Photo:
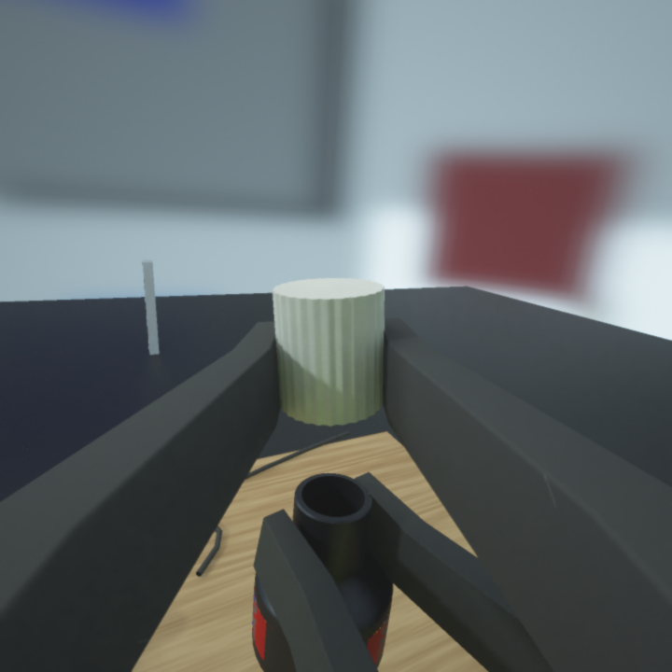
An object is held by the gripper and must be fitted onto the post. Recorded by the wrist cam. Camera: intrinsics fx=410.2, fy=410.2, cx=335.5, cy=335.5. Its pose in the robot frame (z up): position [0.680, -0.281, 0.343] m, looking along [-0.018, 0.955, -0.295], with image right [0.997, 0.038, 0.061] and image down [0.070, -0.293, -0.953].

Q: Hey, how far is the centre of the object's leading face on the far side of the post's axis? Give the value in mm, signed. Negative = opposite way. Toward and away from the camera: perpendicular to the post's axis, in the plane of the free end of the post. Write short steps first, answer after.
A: Leading end at (331, 399), post at (333, 495)
Gap along the axis ≈ 29.5 mm
Pushed straight on, it lands at (322, 496)
Its miss has a component of 3.1 px nearer to the camera
Scale that way ≈ 2.28 px/mm
Offset = 3.1 / 2.28 = 1.4 mm
=> -1.4

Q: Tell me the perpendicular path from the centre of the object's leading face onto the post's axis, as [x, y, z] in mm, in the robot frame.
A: [3.1, 1.3, -0.1]

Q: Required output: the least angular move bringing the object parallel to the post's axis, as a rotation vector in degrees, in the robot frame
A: [-2, 7, 0]

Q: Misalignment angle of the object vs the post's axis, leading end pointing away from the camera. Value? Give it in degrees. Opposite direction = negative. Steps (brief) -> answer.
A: If it were straight, the object would be seen about 66° from end-on
It's seen about 64° from end-on
Its rear end leans 66 - 64 = 2° nearer to the camera, so its leading end points further from the camera
=> +2

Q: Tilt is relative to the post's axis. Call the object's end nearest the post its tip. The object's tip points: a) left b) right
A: b

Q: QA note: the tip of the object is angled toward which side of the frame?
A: Right

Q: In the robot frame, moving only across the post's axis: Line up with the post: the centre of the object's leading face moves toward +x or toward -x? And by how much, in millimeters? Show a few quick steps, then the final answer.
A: Move to the right ≈ 3.1 mm, along [1.00, -0.01, -0.03]
Move further from the camera ≈ 1.4 mm, along [0.01, 1.00, -0.03]
x: 3.1 × 1.0 + 1.4 × 0.01 = 3.1 mm
=> 3.1 mm +x

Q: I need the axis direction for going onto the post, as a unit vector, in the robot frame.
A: [-0.03, -0.03, -1.00]

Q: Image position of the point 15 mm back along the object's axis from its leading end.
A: (330, 345)

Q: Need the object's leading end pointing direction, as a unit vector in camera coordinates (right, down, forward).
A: [0.02, 0.95, 0.30]

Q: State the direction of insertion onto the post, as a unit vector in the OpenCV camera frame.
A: [-0.09, 0.96, 0.26]

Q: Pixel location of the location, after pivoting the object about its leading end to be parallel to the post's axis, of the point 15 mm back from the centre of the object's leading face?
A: (337, 344)

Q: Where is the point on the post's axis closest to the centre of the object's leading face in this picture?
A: (343, 399)
